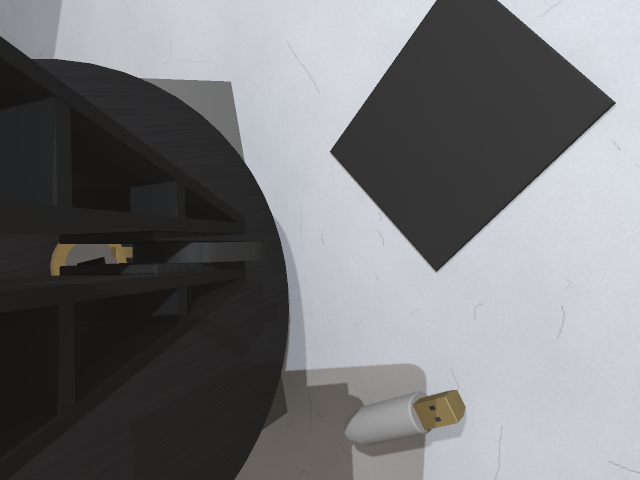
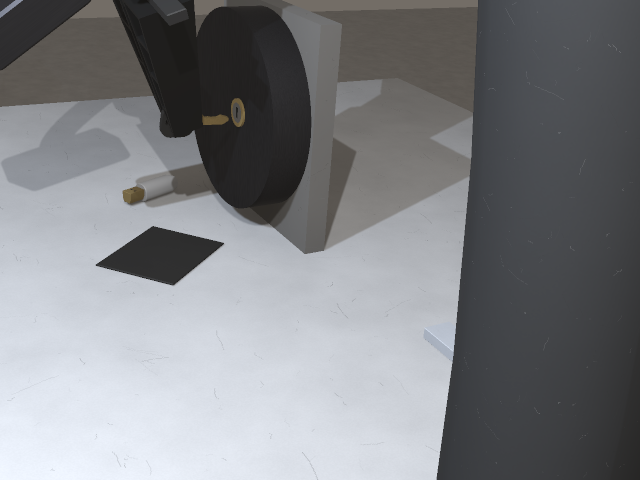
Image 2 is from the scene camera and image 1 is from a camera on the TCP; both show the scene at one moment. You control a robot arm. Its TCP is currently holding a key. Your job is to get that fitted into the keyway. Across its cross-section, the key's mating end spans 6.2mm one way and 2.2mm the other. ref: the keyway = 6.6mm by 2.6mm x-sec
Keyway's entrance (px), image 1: [92, 265]
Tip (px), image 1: [115, 252]
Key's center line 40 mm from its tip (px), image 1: [230, 251]
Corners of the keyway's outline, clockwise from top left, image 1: [76, 263], [104, 256], [106, 267], [79, 274]
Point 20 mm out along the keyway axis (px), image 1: [141, 266]
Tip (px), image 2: [227, 118]
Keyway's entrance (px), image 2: [236, 112]
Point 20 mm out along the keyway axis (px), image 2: [205, 115]
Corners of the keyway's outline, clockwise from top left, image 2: [236, 106], [237, 107], [237, 118], [235, 117]
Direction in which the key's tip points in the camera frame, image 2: [0.86, -0.11, 0.50]
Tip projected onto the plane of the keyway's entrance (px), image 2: [238, 117]
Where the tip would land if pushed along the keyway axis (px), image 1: [99, 252]
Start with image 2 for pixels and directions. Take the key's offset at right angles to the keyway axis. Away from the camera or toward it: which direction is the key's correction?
Away from the camera.
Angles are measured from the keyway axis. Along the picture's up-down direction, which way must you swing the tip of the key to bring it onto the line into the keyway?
Upward
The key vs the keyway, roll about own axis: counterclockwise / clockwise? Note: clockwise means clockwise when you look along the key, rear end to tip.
Clockwise
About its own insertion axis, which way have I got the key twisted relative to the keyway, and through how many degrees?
Clockwise, through 12 degrees.
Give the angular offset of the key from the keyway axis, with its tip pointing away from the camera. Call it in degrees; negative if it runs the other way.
1
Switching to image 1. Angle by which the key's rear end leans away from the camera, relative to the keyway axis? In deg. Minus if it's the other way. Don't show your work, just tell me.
-3
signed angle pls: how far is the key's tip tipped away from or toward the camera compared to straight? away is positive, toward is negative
+3°
